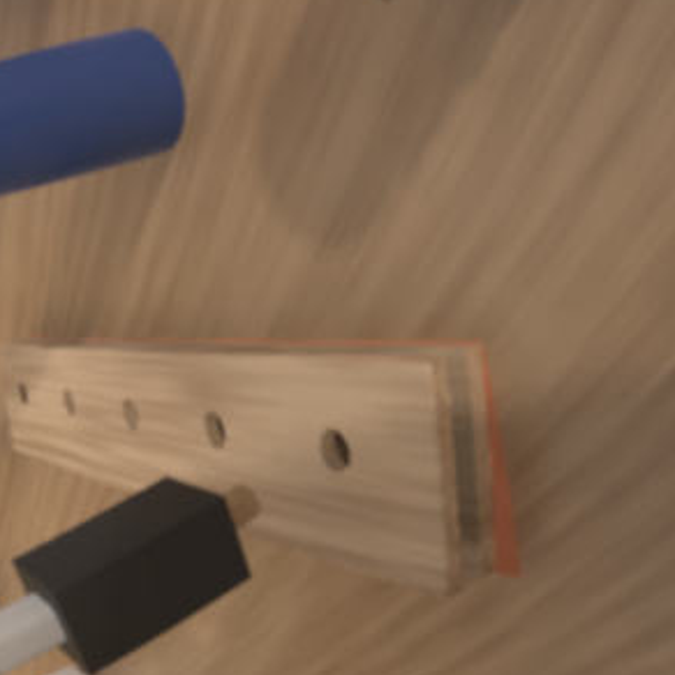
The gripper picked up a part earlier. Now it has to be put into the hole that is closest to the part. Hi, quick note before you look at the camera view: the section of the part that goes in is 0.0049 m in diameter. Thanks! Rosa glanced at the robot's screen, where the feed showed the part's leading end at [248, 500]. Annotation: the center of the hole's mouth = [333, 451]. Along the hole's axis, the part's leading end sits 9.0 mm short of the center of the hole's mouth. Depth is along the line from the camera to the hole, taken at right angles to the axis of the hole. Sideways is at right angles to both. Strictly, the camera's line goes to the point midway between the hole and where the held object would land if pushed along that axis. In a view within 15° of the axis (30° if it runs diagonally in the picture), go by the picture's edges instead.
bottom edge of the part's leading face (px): [257, 516]
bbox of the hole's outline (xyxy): [318, 430, 348, 473]
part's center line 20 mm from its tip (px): [115, 580]
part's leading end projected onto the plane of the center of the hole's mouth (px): [303, 480]
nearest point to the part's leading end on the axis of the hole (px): [277, 472]
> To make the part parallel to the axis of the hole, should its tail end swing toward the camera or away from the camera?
toward
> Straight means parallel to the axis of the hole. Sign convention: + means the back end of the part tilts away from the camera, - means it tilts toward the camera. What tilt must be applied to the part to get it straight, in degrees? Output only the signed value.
-5
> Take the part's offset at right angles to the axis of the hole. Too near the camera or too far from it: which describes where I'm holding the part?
Too far from it.
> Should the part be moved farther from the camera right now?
No
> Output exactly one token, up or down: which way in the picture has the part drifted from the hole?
down
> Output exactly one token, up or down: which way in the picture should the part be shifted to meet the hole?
up
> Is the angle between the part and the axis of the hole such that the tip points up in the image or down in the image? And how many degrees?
11° up
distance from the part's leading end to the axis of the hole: 8.1 mm
